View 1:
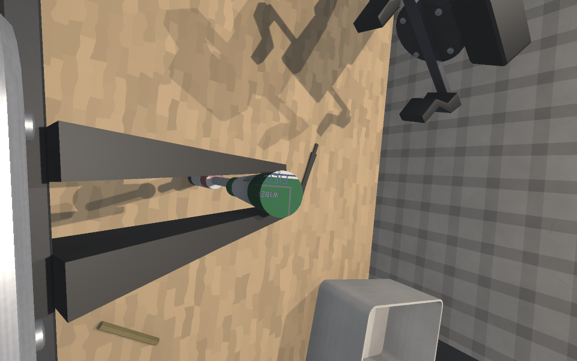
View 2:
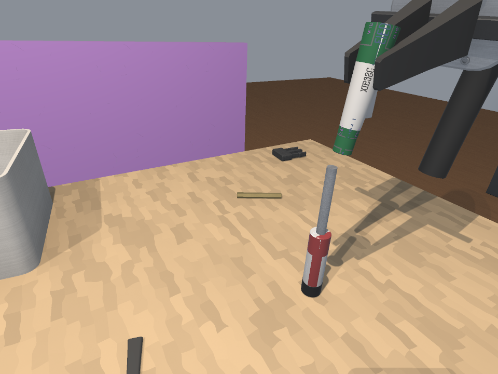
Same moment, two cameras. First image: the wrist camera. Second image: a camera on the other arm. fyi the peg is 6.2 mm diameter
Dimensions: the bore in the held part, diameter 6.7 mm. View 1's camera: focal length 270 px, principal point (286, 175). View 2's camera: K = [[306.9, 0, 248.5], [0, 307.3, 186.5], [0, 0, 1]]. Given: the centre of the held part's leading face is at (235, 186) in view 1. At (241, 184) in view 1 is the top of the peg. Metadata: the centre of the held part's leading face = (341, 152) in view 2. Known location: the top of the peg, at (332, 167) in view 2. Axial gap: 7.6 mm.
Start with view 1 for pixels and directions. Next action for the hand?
Tilt the held part's tail end 10 deg to the far side, pivoting on its leading end. Move the held part 1.7 mm toward the top of the picture and 7.0 mm to the far side. Then slide it straight on.
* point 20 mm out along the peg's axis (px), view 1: (256, 187)
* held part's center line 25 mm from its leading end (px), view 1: (247, 188)
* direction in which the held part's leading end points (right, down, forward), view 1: [-0.43, 0.00, 0.90]
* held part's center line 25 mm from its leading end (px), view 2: (355, 109)
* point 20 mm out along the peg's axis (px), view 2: (337, 134)
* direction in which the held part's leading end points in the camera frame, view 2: [-0.19, 0.90, 0.40]
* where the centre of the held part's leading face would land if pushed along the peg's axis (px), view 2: (339, 164)
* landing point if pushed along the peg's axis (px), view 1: (230, 185)
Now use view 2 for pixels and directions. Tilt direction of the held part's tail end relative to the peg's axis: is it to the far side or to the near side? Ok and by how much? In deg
far side, 6 deg
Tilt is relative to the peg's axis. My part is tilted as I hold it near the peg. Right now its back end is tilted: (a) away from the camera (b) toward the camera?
a
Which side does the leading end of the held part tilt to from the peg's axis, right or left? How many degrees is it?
left, 7 deg
